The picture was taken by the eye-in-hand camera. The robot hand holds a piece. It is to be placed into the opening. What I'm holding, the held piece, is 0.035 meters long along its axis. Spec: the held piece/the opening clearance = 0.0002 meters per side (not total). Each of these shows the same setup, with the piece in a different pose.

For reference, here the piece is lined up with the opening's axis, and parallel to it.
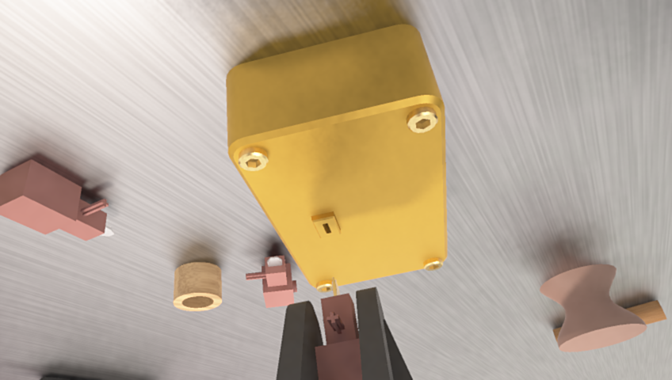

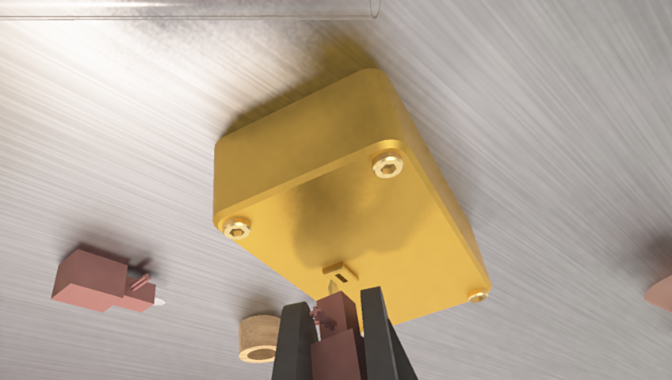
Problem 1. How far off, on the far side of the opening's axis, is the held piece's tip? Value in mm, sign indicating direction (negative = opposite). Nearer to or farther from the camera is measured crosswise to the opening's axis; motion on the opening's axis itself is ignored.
-4.7
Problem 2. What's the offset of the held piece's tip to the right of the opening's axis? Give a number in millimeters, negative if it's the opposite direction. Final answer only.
-2.3
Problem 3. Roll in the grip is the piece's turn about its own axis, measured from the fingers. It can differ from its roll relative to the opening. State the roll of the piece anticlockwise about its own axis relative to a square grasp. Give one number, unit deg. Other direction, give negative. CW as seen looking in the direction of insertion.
+17
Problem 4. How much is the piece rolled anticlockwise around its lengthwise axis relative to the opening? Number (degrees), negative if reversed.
+1
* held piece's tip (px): (333, 282)
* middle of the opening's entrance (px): (341, 278)
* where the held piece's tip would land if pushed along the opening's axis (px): (331, 271)
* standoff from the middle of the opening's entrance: 3.3 mm

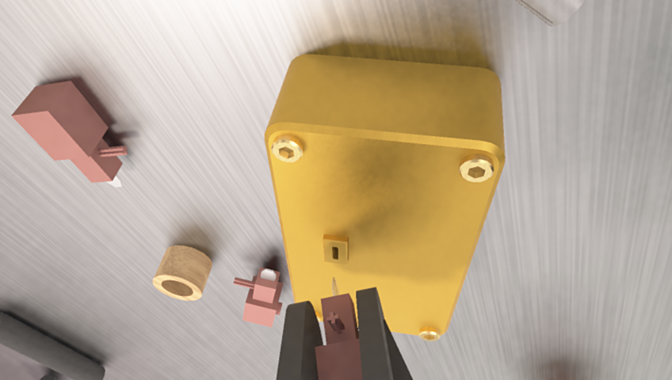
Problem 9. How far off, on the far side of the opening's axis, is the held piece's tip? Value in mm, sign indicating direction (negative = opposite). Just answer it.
+6.6
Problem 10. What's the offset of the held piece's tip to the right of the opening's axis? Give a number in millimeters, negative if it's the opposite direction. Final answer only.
+1.0
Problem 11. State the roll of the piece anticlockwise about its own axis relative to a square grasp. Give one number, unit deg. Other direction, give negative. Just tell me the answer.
0
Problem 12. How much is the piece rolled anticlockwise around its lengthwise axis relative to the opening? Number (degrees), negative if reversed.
+10
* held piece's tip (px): (334, 279)
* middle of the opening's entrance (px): (335, 253)
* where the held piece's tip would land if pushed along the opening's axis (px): (336, 266)
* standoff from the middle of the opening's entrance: 3.7 mm
